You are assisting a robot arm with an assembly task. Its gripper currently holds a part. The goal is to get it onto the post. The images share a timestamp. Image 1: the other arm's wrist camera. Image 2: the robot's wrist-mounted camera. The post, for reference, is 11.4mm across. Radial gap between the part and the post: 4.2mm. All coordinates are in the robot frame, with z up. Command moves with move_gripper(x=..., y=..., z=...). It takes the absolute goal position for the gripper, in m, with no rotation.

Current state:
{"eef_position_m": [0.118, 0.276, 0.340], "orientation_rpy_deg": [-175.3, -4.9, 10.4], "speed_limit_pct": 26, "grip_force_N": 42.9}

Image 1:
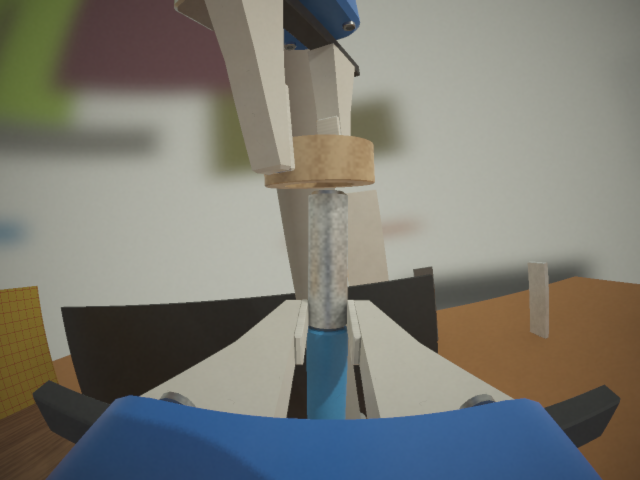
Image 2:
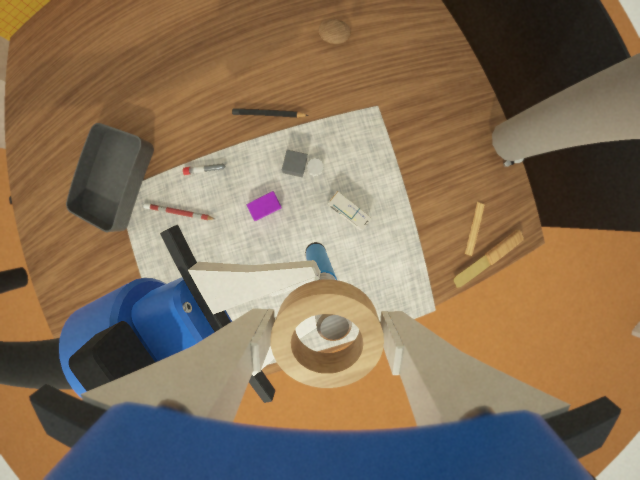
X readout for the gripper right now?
0.118 m
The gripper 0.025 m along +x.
move_gripper(x=0.143, y=0.276, z=0.340)
